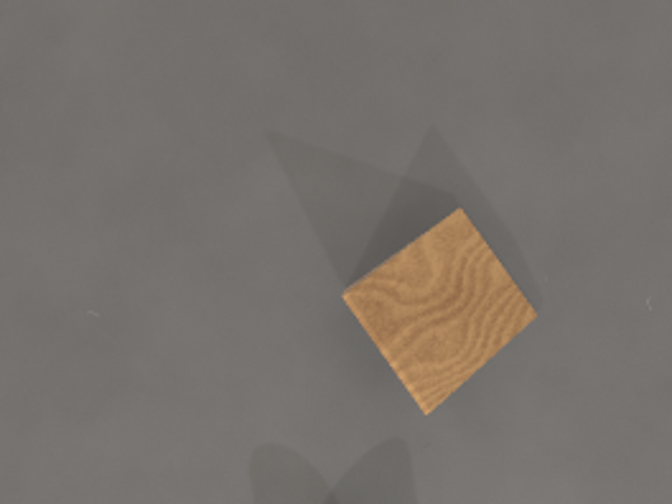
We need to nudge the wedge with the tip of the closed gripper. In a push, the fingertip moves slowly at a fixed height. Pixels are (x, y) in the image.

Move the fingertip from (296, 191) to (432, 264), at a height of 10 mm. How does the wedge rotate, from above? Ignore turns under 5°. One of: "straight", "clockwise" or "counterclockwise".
clockwise
